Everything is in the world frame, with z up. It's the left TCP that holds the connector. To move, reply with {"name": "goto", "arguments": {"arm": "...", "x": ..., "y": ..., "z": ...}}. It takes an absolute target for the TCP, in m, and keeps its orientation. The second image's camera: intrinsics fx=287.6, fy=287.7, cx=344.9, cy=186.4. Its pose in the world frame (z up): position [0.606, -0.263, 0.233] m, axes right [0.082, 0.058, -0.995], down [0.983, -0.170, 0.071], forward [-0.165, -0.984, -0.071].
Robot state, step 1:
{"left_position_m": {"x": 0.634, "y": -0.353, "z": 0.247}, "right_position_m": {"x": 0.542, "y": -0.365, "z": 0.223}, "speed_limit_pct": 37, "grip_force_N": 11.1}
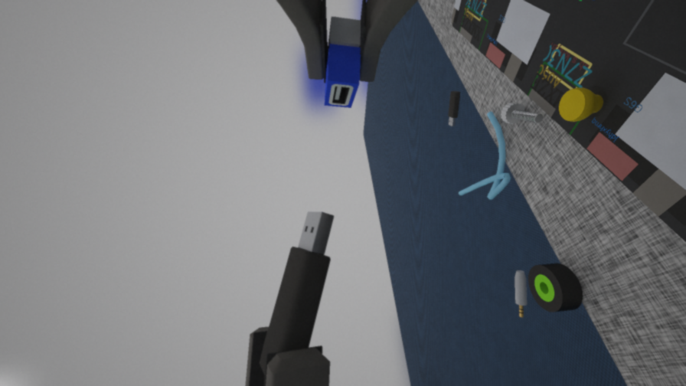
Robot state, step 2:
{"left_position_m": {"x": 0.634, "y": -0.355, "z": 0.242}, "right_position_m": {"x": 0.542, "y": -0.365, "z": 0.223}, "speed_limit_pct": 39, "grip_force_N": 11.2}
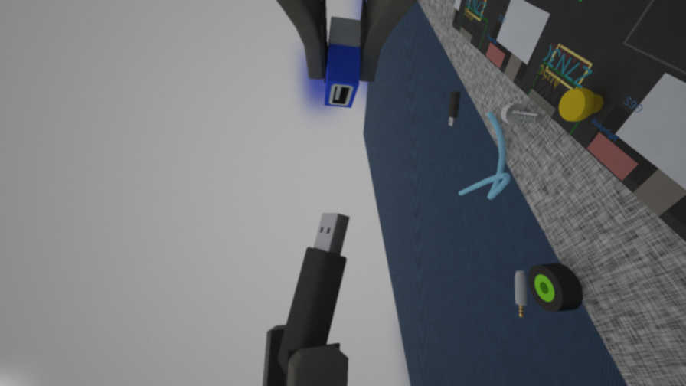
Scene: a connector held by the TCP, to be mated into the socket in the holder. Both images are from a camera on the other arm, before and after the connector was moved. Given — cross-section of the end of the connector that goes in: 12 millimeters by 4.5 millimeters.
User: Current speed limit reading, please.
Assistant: 39%
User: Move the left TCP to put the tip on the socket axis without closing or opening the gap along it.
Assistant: {"name": "goto", "arguments": {"arm": "left", "x": 0.634, "y": -0.355, "z": 0.242}}
